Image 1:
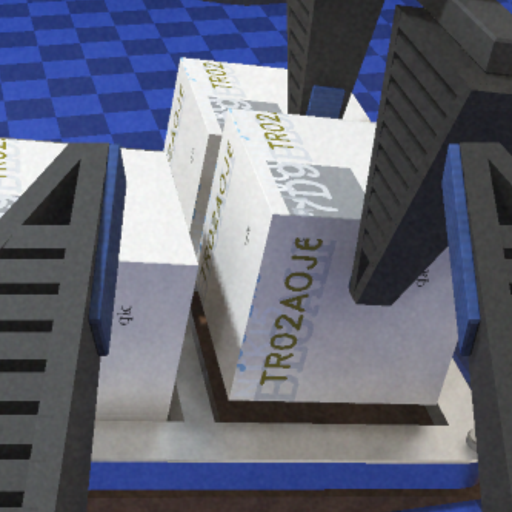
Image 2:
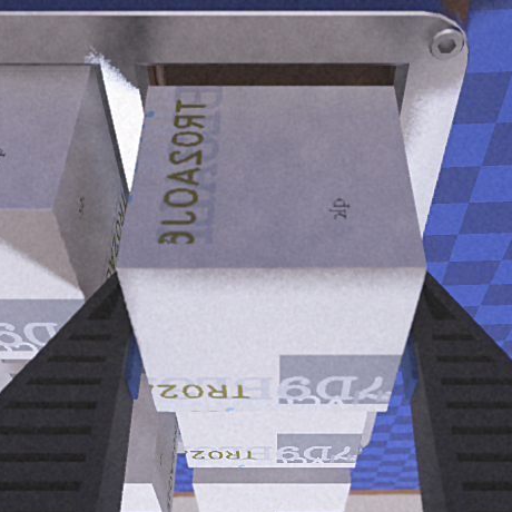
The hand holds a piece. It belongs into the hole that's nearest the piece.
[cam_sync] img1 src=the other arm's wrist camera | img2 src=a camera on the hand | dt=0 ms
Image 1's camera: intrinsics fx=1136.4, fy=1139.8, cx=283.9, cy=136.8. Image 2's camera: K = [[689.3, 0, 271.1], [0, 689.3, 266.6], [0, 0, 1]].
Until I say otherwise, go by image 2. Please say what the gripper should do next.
It's lined up and straight, so slide it straight in.
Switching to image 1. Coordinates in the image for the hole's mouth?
(305, 348)
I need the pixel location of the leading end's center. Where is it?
(308, 336)
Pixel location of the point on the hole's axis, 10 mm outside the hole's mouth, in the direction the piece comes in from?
(315, 311)
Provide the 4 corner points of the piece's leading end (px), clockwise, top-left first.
(193, 274), (373, 284), (436, 405), (228, 400)
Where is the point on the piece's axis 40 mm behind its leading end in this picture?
(349, 183)
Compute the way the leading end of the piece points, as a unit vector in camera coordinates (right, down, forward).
[-0.21, 0.89, 0.41]
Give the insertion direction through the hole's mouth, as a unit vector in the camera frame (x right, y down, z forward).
[-0.21, 0.89, 0.41]
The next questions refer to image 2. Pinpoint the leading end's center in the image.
(271, 174)
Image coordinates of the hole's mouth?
(271, 165)
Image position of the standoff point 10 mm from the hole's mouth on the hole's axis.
(271, 198)
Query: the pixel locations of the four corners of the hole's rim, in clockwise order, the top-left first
(145, 72), (397, 72), (369, 237), (173, 237)
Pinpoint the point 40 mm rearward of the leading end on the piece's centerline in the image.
(271, 330)
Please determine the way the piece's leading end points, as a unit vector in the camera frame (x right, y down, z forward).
[0.00, -0.78, 0.62]
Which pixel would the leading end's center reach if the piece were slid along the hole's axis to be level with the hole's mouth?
(271, 165)
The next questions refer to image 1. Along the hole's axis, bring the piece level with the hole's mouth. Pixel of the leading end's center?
(305, 347)
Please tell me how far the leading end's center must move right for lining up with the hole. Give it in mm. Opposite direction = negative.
0.0
